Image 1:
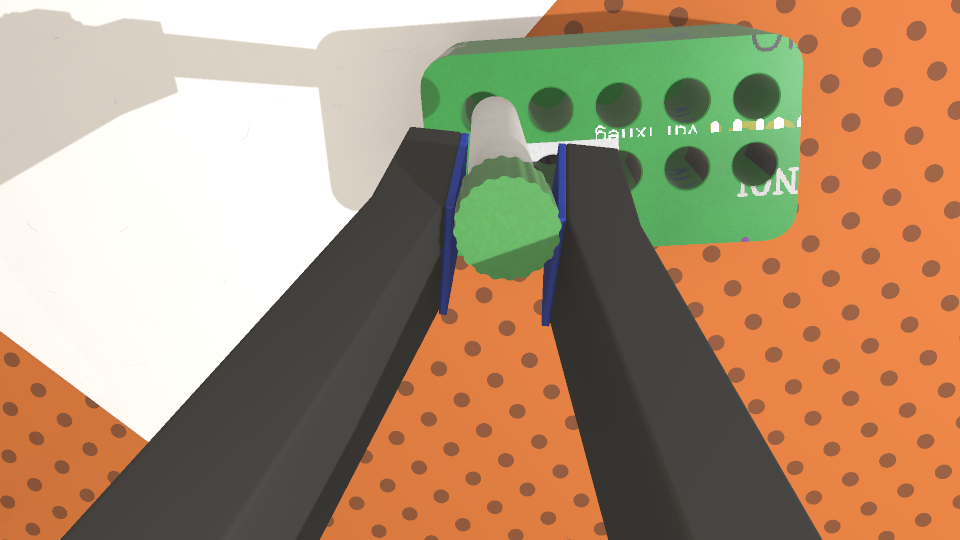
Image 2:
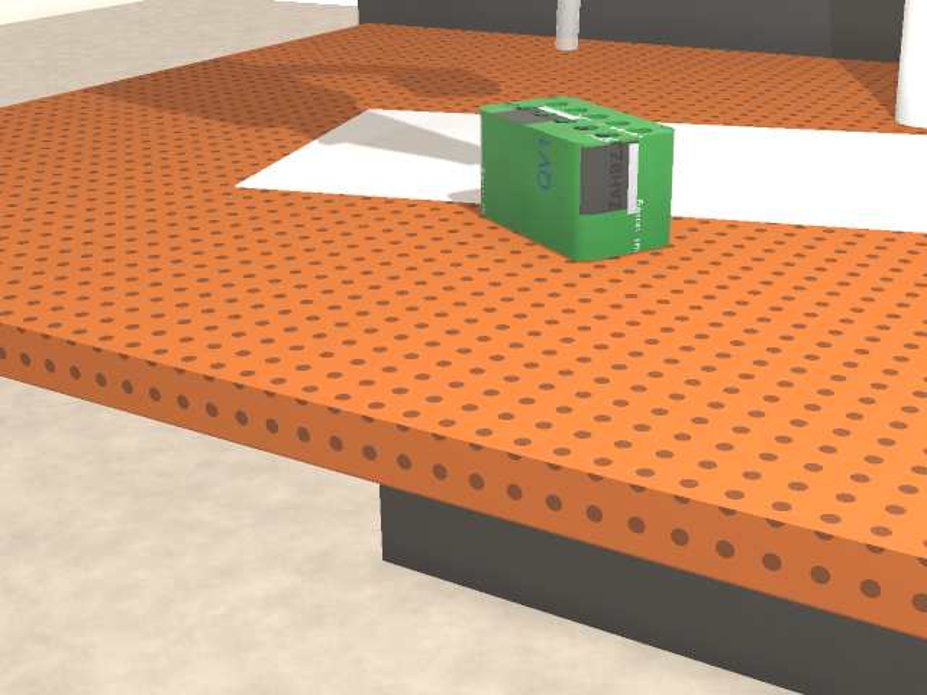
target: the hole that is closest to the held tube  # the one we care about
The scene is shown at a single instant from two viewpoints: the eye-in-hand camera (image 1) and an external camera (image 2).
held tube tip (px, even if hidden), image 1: (494, 119)
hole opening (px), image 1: (482, 114)
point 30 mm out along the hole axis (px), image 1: (476, 132)
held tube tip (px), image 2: (566, 48)
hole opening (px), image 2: (556, 103)
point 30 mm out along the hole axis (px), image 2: (557, 44)
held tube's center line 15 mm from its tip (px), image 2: (568, 18)
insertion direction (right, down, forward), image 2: [0.02, 0.93, 0.37]
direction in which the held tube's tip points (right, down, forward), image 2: [-0.02, 0.91, 0.41]
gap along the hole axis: 28.3 mm
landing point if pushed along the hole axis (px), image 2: (565, 104)
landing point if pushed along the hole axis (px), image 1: (498, 103)
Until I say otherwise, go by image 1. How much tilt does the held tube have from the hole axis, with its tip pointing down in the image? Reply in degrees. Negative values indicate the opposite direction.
+1
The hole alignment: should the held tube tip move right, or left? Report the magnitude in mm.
4.3 mm left
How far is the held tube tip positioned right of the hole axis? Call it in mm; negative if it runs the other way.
+4.3
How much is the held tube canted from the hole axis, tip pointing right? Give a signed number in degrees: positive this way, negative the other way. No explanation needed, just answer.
-3
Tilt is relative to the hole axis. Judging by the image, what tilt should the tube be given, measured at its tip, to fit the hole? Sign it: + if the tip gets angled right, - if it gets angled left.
3°
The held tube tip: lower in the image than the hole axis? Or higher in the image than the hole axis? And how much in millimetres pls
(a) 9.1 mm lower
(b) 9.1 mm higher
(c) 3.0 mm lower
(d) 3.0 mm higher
d
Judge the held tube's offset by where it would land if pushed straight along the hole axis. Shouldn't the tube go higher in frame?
No
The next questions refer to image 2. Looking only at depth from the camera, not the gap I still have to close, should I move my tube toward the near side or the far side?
Toward the far side.
